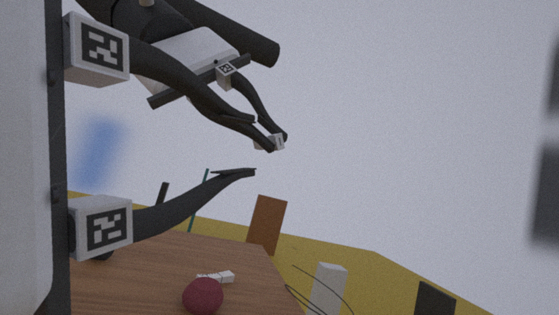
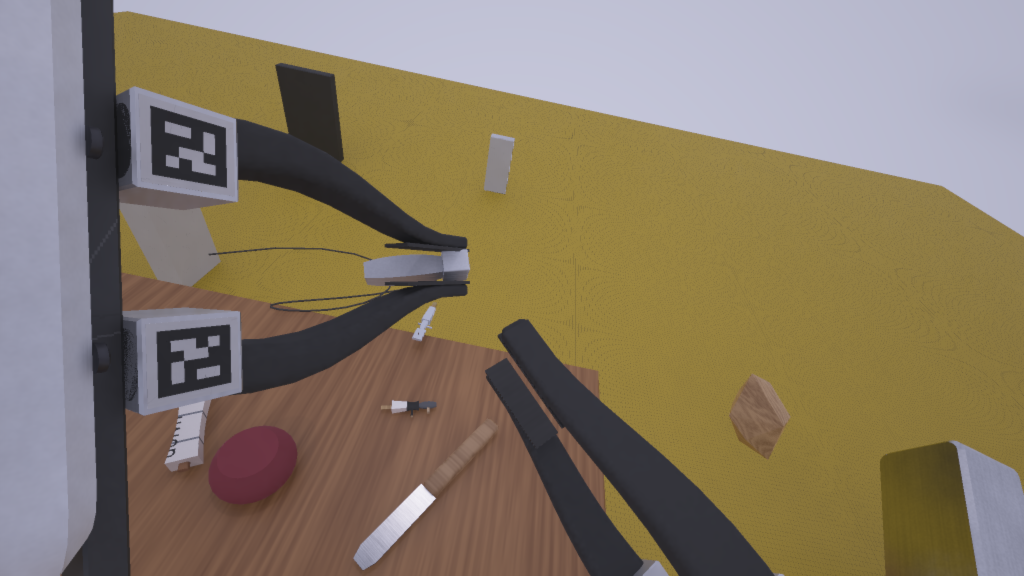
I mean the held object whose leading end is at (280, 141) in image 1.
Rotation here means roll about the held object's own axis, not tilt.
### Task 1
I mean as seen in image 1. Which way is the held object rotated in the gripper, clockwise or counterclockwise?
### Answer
clockwise
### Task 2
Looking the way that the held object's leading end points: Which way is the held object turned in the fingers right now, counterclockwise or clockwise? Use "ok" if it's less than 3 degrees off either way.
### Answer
counterclockwise
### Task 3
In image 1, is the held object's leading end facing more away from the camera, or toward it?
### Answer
toward
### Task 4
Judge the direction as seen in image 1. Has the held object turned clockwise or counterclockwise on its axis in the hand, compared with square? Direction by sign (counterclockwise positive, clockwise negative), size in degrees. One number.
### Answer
-18
